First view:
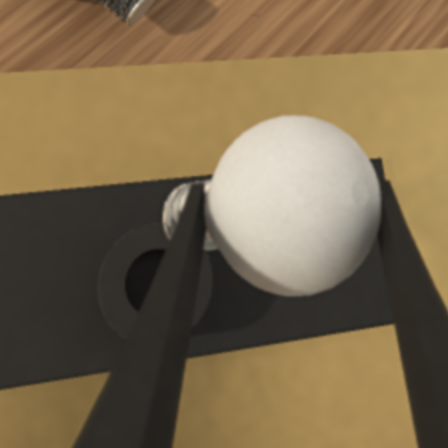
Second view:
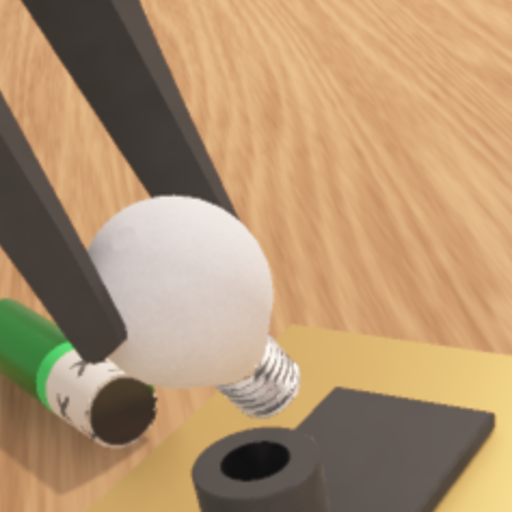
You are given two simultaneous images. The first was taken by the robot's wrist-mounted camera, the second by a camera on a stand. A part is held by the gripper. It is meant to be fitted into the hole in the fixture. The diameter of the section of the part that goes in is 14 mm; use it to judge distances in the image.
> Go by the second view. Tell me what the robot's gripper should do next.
Tilt the part's tail end 22° to the right and 23° further from the camera, pivoting on its leading end. Move the part 6 mm to the left and 12 mm further from the camera. Then guide it straight in.
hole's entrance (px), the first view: [156, 282]
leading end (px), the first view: [187, 217]
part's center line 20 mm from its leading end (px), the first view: [250, 208]
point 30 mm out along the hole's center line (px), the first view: [166, 278]
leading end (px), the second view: [269, 388]
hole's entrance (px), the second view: [255, 460]
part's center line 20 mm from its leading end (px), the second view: [215, 332]
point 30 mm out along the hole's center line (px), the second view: [227, 332]
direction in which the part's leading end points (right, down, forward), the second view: [0.36, 0.41, 0.84]
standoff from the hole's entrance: 23 mm
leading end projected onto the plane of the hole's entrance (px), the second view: [289, 486]
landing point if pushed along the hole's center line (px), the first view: [178, 227]

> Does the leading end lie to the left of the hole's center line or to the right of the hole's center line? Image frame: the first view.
right

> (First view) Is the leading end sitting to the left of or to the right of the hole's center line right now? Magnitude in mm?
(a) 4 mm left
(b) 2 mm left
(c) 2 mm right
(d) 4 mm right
d
